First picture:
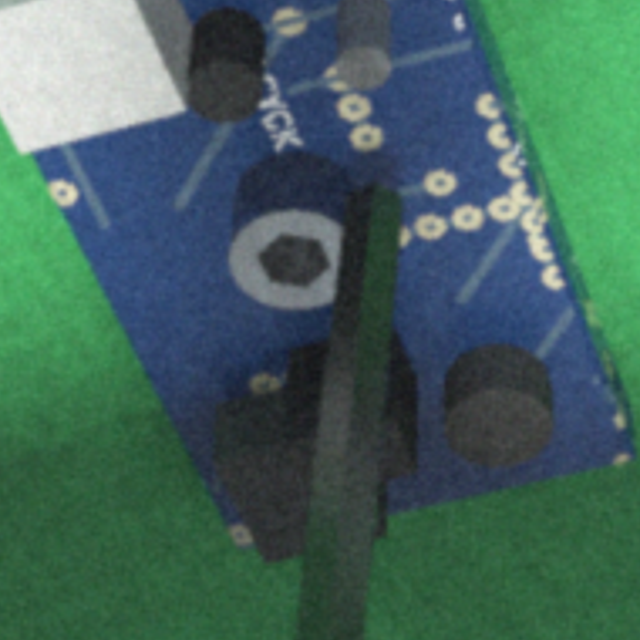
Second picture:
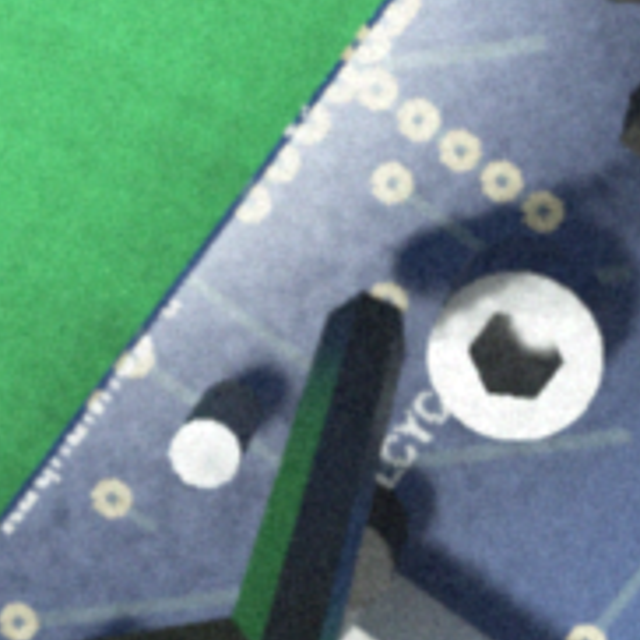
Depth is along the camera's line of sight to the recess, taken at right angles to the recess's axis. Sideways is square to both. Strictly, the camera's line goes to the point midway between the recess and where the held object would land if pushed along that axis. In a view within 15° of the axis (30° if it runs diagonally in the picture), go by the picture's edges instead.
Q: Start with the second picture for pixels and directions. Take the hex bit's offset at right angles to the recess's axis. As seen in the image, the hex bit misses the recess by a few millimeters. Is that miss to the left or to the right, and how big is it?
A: To the left, 6.6 mm
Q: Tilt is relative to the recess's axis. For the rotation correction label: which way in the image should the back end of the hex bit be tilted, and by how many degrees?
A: Left, 4°
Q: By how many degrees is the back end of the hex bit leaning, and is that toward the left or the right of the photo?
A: 4°, toward the right.
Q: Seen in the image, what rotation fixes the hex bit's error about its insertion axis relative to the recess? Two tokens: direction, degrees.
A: anticlockwise 18
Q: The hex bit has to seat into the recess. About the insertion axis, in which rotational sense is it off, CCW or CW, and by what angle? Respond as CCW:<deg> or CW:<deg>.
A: CW:18
